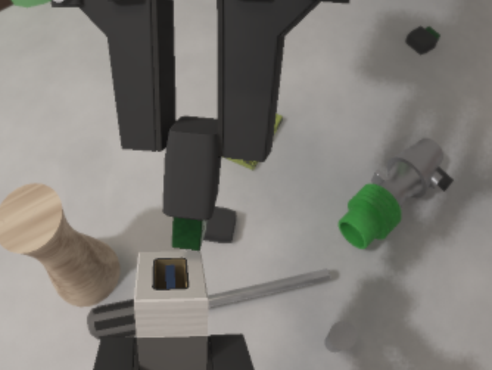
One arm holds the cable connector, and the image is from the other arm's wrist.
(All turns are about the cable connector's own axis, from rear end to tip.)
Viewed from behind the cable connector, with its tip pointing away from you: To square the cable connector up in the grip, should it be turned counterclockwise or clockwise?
clockwise

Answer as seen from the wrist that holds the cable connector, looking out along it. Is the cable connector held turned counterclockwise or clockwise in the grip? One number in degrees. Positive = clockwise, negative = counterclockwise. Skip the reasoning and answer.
-11

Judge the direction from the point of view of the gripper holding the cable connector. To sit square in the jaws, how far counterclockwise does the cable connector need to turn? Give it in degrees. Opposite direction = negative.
-11

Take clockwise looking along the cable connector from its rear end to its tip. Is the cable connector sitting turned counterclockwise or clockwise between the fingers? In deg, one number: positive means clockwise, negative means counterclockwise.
-11

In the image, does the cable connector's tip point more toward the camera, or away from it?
away
